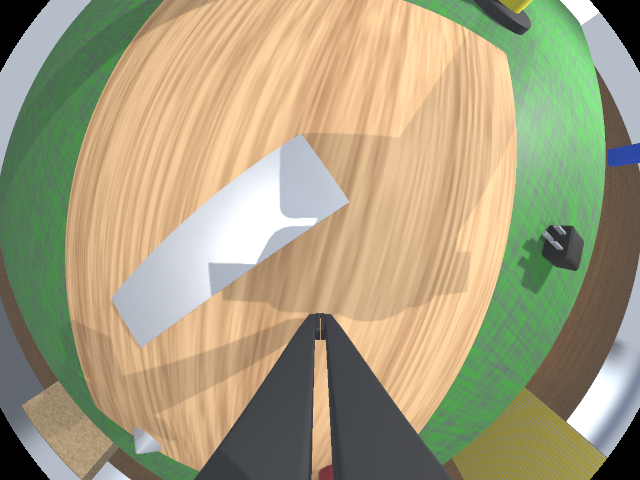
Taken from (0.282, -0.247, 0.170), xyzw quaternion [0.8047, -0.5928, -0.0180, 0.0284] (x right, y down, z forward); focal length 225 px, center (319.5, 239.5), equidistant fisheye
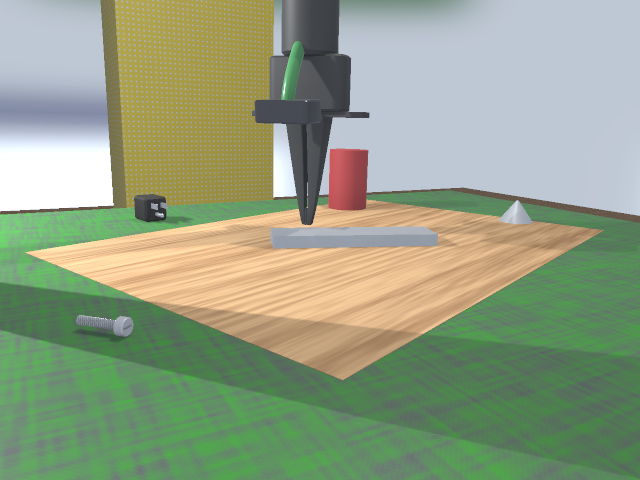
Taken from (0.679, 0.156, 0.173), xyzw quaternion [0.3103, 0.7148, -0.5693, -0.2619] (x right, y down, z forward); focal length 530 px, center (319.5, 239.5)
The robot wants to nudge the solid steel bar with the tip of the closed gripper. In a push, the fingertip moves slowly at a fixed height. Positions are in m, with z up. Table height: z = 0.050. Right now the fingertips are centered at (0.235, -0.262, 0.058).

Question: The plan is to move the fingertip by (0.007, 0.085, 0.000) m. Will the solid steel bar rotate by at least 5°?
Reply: No.

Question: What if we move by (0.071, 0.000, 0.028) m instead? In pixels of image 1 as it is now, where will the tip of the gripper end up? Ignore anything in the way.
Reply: (374, 177)

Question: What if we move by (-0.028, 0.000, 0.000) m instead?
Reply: (305, 358)

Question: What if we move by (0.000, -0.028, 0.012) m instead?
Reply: (373, 340)

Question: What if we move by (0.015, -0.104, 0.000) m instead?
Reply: (475, 327)
